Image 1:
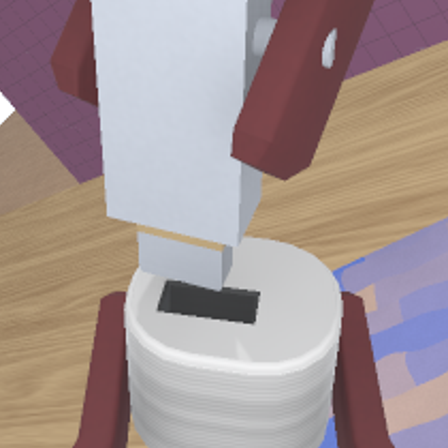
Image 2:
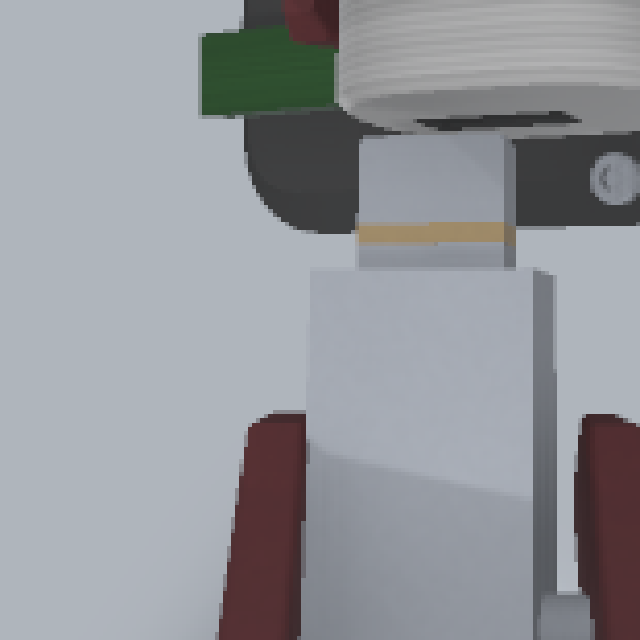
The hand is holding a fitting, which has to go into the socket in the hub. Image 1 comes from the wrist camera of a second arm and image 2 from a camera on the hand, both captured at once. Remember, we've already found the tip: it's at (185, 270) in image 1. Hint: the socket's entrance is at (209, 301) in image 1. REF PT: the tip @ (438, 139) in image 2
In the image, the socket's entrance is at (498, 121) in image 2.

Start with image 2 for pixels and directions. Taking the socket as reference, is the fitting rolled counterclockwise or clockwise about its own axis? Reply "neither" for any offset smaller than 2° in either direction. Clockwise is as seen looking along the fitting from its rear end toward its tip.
Clockwise
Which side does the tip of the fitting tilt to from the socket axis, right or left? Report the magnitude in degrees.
0°
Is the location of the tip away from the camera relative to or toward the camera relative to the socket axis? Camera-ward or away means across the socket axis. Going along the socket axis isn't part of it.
Toward
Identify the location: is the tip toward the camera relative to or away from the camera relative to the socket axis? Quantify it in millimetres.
Toward, 1.2 mm
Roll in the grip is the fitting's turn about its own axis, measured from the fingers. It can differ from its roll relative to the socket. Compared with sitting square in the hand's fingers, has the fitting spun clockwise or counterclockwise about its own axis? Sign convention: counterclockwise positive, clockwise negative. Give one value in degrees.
15
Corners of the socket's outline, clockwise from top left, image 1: (169, 282), (256, 293), (251, 321), (160, 308)
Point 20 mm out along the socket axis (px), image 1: (211, 133)
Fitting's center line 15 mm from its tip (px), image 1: (184, 148)
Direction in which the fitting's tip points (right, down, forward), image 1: [-0.02, 0.87, 0.50]
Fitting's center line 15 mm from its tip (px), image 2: (434, 390)
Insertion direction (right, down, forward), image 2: [0.01, -0.97, 0.23]
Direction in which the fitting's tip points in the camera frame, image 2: [0.01, -0.97, 0.23]
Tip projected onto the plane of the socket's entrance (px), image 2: (439, 117)
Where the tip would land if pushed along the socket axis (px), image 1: (186, 280)
